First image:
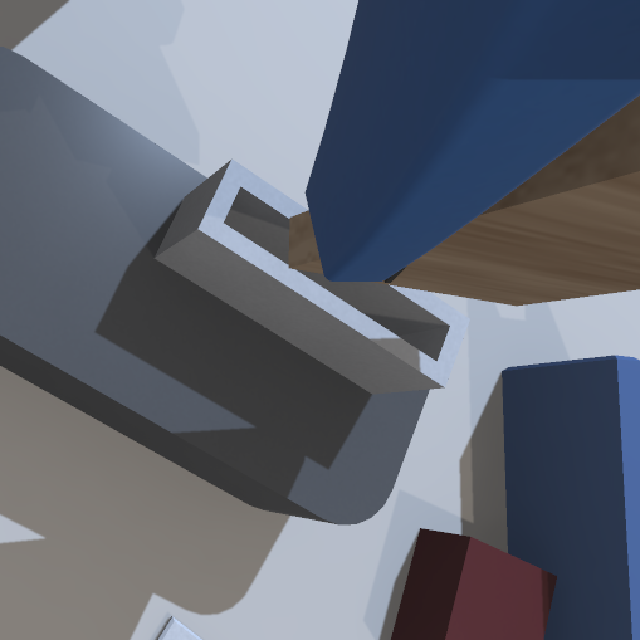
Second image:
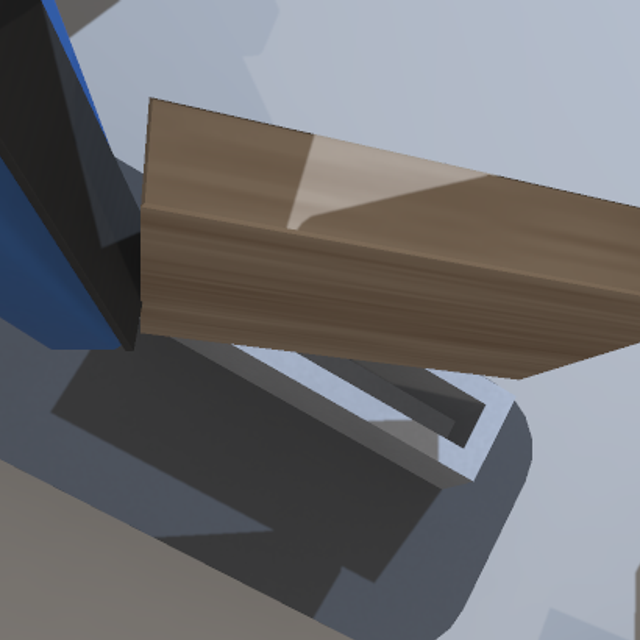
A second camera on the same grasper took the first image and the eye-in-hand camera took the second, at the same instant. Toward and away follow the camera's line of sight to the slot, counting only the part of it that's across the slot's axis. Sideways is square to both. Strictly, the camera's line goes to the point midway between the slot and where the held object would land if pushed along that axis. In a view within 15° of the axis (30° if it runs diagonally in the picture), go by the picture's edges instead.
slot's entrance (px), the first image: [341, 276]
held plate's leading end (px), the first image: [411, 265]
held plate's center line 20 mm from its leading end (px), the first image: [588, 226]
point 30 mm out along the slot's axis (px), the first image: [543, 205]
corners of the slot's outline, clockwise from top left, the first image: [240, 186], [450, 325], [436, 361], [223, 222]
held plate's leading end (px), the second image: [347, 330]
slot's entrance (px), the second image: [331, 343]
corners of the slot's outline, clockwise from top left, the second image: [191, 231], [486, 404], [463, 448], [163, 276]
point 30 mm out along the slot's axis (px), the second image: [375, 255]
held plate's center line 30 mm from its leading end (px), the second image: [455, 243]
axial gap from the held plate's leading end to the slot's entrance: 1.3 cm
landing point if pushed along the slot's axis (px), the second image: [332, 357]
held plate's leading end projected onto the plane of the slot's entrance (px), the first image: [343, 288]
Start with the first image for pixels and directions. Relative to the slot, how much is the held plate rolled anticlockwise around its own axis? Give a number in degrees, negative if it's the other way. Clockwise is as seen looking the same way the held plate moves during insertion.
+25
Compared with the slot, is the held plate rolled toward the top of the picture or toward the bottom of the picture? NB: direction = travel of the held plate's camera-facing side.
down
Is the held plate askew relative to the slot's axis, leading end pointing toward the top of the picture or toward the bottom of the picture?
up
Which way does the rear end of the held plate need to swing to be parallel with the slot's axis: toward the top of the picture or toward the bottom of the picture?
up
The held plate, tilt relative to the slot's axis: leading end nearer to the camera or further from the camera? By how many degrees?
nearer, 5 degrees
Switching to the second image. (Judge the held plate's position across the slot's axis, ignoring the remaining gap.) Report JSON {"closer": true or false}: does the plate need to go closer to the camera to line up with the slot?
{"closer": false}
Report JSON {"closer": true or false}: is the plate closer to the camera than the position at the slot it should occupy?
{"closer": true}
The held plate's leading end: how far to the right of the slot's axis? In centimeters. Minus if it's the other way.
+0.1
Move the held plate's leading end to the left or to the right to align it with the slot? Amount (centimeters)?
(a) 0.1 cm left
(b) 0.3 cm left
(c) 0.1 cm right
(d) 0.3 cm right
a
